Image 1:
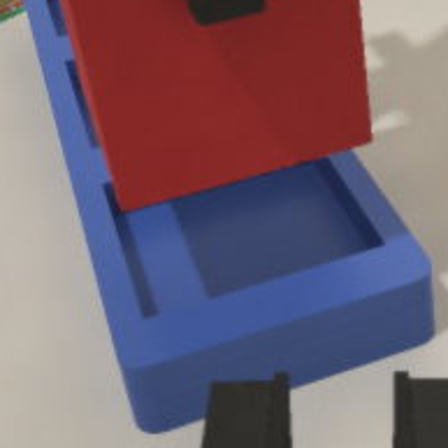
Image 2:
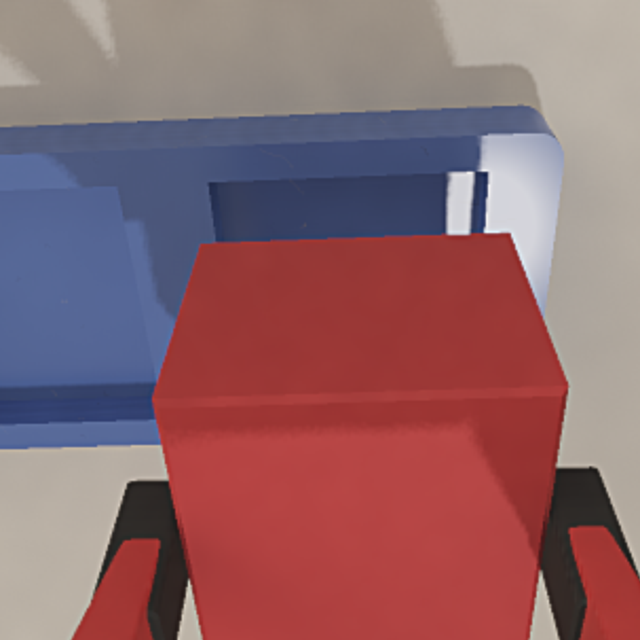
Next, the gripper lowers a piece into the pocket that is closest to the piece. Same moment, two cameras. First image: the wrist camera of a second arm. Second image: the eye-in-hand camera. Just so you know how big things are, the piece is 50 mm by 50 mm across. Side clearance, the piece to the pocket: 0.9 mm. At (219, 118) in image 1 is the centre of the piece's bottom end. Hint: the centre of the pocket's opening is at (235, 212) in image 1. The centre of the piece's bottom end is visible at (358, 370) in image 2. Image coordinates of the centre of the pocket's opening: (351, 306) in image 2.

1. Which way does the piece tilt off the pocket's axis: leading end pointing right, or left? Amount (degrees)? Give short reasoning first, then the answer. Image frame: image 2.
Leading end at (358, 370)
30 mm back along its center line: (360, 471)
If it were straight, that would be at (361, 471)
The difference has a component of 0.3 px left
At about 6.5 px/mm, that's 0.3 / 6.5 = 0.0 mm
Its back end leans asin(0.0 / 30) = 0° that way
So: 0 degrees
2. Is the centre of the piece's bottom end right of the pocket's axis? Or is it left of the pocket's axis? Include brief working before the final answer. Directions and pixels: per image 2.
Leading end at (358, 370), pocket at (351, 306)
Gap along the axis ≈ 25.1 mm
Pushed straight in, it lands at (356, 306)
Its miss has a component of 4.2 px right
Scale that way ≈ 4.92 px/mm
Offset = 4.2 / 4.92 = 0.9 mm
So: right
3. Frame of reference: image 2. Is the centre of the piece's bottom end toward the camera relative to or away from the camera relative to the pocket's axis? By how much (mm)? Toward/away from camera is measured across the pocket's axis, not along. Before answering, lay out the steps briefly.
Image 2: leading end at (358, 370), pocket at (351, 306)
Image 1: leading end at (219, 118), pocket at (235, 212)
Let g be the gap along the axis, d the offset away from image 2's camera, and s the offset to the right in image 2
s ≈ 0.9 mm
In image 2 it looks 11.2 mm out along the axis: 0.45 g + 0.89 d = 11.2
In image 1 it looks 20.0 mm out along the axis: 0.81 g - 0.09 d - 0.57 s = 20.0
Solving: g = 25.3 mm, d = -0.2 mm
So: 0.2 mm toward
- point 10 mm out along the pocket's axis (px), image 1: (229, 175)
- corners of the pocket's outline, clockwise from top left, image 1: (102, 184), (308, 128), (386, 244), (143, 319)
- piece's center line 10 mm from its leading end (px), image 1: (212, 76)
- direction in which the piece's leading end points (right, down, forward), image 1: [0.08, 0.84, 0.53]
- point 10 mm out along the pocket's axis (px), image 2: (352, 330)
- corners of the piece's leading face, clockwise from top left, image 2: (207, 246), (503, 235), (482, 472), (240, 479)
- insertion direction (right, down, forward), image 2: [0.00, -0.64, 0.77]
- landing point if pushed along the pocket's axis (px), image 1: (236, 214)
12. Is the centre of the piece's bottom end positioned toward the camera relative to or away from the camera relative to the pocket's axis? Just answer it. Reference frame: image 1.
toward
